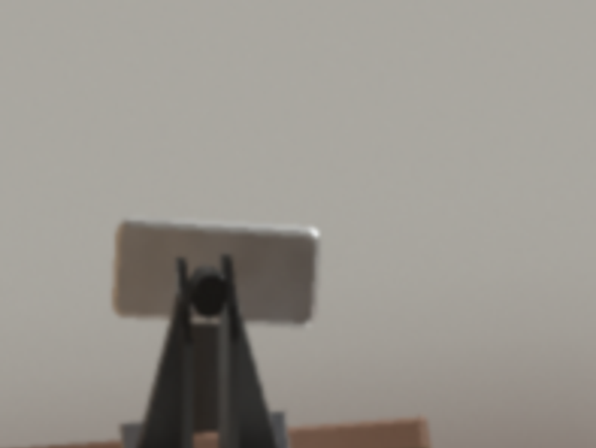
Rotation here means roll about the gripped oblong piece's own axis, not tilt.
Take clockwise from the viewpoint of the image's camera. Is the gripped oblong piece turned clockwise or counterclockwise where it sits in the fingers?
Clockwise

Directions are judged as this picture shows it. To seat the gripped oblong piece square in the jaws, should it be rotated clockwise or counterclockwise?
Counterclockwise

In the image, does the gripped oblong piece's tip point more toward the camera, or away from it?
Toward
